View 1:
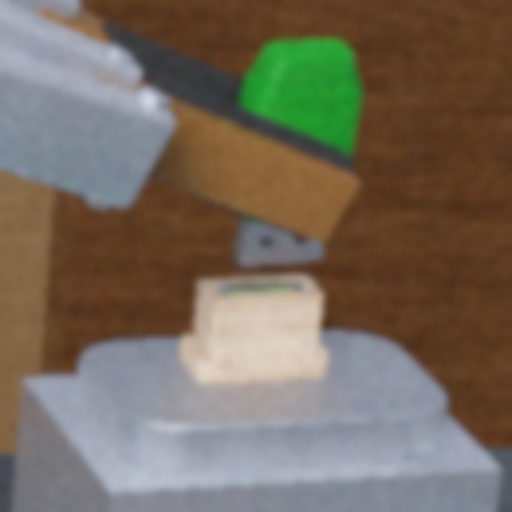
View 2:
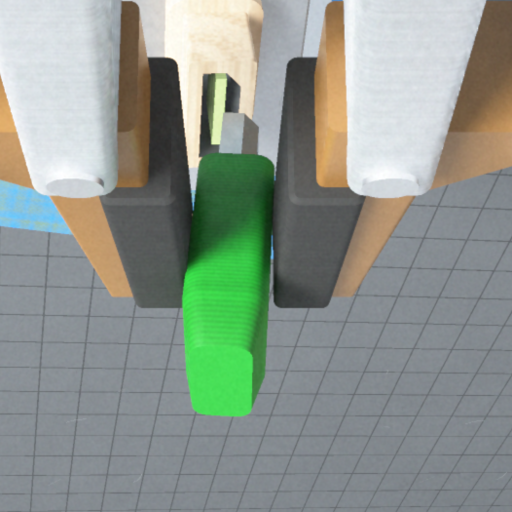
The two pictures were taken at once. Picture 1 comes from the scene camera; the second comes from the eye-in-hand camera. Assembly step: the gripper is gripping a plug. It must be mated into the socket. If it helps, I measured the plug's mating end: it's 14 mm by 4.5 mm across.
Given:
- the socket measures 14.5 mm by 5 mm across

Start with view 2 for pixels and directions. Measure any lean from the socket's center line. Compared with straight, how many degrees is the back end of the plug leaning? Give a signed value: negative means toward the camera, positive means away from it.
-2°
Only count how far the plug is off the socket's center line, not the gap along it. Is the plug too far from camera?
Yes
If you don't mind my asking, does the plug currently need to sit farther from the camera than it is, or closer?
closer
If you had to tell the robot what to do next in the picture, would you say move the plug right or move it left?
I'd say move it left.
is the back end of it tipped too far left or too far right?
left
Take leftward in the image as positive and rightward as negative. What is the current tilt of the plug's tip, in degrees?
-9°
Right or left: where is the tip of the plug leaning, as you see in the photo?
right
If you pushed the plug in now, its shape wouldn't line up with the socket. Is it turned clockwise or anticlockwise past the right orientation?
It's turned anticlockwise past it.
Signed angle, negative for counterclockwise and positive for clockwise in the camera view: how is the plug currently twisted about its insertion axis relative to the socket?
-3°
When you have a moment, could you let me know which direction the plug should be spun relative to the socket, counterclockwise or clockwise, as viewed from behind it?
Clockwise
